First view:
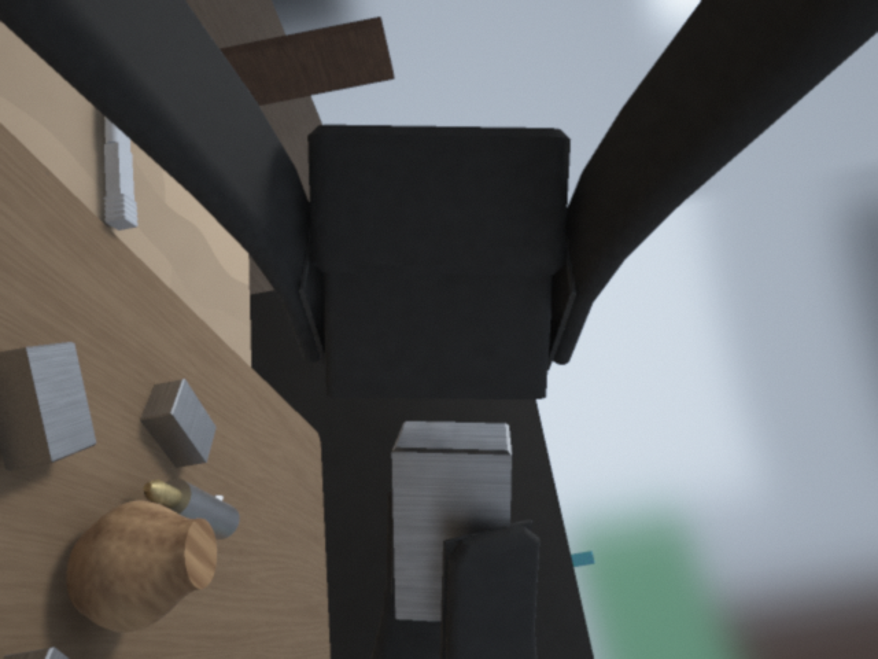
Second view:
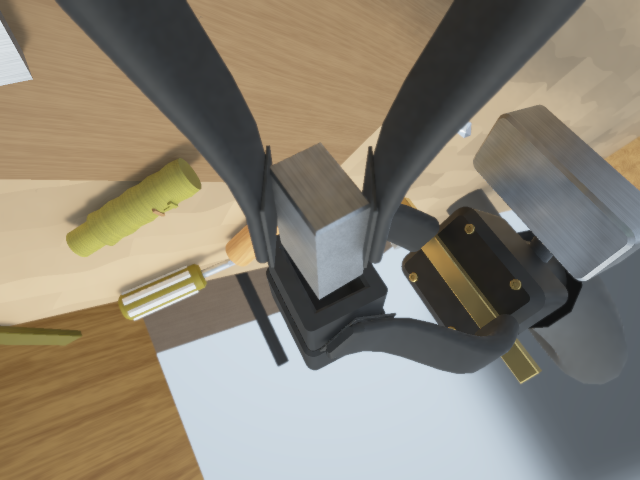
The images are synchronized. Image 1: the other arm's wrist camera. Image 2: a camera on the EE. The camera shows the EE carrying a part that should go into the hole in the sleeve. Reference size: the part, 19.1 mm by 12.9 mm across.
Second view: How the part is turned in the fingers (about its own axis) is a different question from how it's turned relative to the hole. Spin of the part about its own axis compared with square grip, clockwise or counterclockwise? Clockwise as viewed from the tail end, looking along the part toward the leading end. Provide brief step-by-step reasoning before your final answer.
Across its leading end, its midline runs from (301, 269) to (339, 248)
Square in the fingers, that would run from (298, 259) to (343, 258)
So it's rolled about 32° counterclockwise
Answer: counterclockwise

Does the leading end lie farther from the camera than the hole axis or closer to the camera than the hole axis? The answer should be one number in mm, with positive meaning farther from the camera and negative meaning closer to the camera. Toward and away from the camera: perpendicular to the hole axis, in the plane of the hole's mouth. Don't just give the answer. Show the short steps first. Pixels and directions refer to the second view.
The second view: leading end at (321, 258), hole at (323, 266)
The first view: leading end at (453, 434), hole at (437, 374)
Let g be the gap along the axis, d the offset away from the second view's camera, and s the offset to the right in the second view
s ≈ -0.6 mm
In the second view it looks 1.9 mm out along the axis: 0.46 g + 0.89 d = 1.9
In the first view it looks 10.1 mm out along the axis: 0.96 g + 0.11 d + 0.24 s = 10.1
Solving: g = 11.1 mm, d = -3.6 mm
Answer: -3.6

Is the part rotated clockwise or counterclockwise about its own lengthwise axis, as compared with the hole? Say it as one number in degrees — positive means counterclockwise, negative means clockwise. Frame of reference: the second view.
5

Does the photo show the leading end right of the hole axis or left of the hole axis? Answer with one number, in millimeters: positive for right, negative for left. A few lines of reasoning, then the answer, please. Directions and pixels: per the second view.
Leading end at (321, 258), hole at (323, 266)
Gap along the axis ≈ 11.1 mm
Pushed straight in, it lands at (321, 277)
Its miss has a component of 2.0 px left
Scale that way ≈ 3.52 px/mm
Offset = 2.0 / 3.52 = 0.6 mm
Answer: -0.6
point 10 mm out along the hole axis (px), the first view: (436, 433)
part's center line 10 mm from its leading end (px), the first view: (453, 489)
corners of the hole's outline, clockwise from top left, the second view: (283, 248), (329, 227), (365, 285), (316, 309)
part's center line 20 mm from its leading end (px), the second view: (319, 216)
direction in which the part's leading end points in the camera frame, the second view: [0.01, 0.49, 0.87]
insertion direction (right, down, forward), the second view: [0.01, 0.51, 0.86]
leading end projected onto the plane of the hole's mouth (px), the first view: (454, 371)

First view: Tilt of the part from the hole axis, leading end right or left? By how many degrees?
1 degree left
